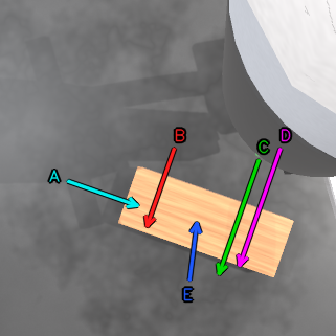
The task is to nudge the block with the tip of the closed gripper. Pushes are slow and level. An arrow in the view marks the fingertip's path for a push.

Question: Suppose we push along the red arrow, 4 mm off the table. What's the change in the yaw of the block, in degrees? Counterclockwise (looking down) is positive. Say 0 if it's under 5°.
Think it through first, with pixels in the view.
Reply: The push goes from (174, 148) to (147, 225).
In the view, it goes mostly down.
The center of mass is at (206, 220).
The push's line passes left of the center of mass.
Pushing down, left of the center of mass, turns it counterclockwise.
Answer: 44
